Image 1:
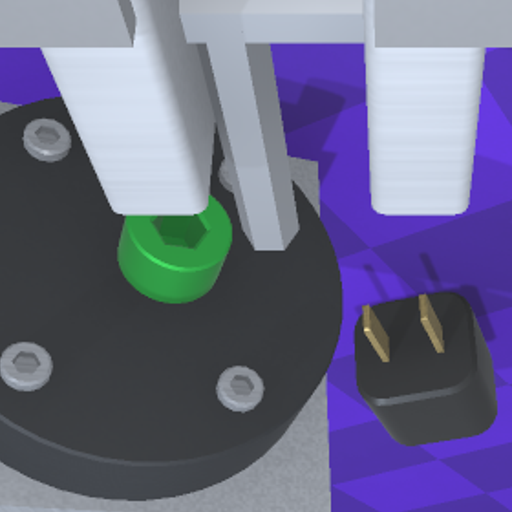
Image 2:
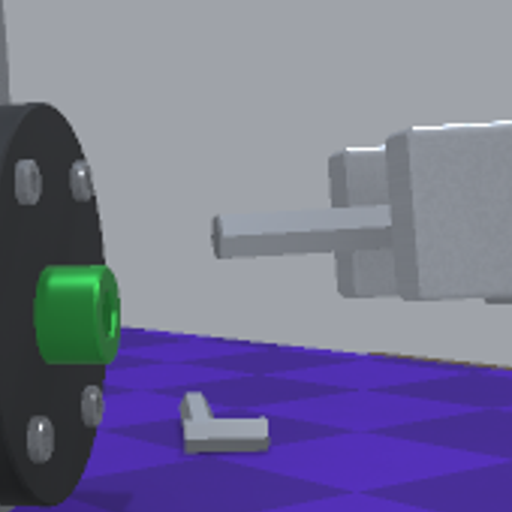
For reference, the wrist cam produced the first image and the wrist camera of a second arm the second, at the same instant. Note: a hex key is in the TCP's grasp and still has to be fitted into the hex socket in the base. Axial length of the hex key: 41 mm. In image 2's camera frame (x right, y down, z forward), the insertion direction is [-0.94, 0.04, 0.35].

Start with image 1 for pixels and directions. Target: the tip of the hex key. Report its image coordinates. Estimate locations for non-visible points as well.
[271, 231]
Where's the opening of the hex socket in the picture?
[180, 224]
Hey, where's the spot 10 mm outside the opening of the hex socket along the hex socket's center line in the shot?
[194, 183]
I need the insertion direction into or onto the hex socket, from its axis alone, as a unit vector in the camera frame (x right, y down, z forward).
[-0.36, 0.40, 0.84]
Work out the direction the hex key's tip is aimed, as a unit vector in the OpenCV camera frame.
[0.00, 0.39, 0.92]
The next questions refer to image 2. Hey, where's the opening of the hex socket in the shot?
[109, 314]
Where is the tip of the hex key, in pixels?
[215, 237]
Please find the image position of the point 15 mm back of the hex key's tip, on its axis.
[320, 231]
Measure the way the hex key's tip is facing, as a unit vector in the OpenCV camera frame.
[-1.00, 0.06, -0.01]
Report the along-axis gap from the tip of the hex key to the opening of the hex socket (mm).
18.3
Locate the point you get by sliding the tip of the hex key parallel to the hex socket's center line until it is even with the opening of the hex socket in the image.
[91, 241]
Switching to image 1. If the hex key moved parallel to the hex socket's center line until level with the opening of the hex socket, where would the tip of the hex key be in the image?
[237, 302]
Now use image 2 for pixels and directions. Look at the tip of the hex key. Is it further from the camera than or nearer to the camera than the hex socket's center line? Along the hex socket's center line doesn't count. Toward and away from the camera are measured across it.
Nearer
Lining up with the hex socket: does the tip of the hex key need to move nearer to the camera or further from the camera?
Further
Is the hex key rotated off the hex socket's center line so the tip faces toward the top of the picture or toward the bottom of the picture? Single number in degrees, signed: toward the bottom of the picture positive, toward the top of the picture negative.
2
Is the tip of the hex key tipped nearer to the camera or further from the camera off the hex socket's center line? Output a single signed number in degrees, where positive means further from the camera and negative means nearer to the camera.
-21
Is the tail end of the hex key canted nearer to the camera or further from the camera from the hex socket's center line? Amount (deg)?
21 degrees further
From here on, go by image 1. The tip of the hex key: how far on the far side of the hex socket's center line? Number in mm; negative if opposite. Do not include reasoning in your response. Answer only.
-8.6
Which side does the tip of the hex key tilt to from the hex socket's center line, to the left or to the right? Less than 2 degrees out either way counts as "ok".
Right
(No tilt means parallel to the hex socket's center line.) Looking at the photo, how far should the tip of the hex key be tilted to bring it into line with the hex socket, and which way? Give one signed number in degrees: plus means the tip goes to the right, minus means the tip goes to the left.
-20°
